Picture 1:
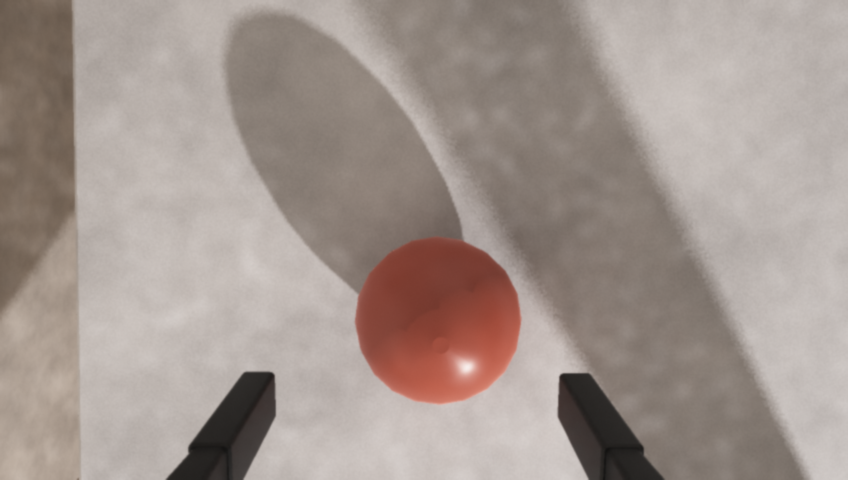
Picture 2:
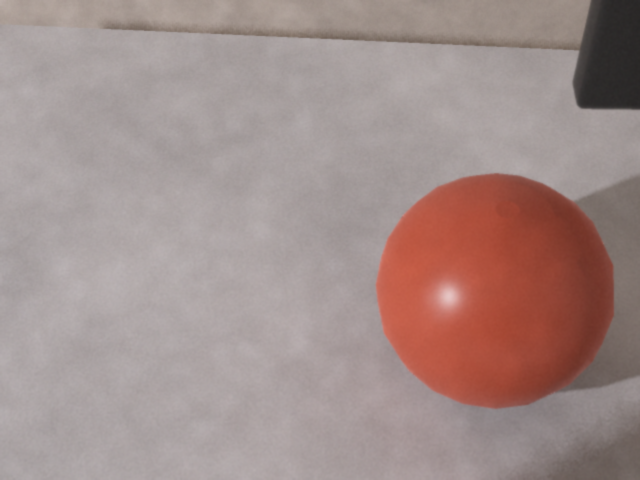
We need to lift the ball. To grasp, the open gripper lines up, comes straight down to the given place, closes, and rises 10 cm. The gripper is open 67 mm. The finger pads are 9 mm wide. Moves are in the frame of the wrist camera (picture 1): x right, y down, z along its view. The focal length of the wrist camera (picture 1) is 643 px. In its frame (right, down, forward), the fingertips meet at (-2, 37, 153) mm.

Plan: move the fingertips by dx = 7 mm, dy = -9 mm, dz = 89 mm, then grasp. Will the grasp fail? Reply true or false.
false
